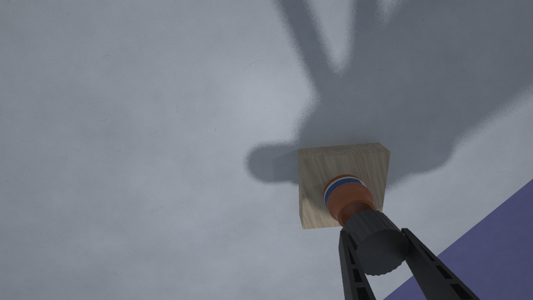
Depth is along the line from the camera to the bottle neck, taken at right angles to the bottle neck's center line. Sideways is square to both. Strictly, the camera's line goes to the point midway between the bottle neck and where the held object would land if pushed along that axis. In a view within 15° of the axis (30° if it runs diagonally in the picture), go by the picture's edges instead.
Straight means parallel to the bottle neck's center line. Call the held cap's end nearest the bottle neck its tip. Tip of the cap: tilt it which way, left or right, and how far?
5° to the right
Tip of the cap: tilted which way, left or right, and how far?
5° to the left
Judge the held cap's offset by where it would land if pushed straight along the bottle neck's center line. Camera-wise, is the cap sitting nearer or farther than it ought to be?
nearer
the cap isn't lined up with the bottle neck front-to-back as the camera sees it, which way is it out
forward, toward the camera
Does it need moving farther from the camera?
Yes.
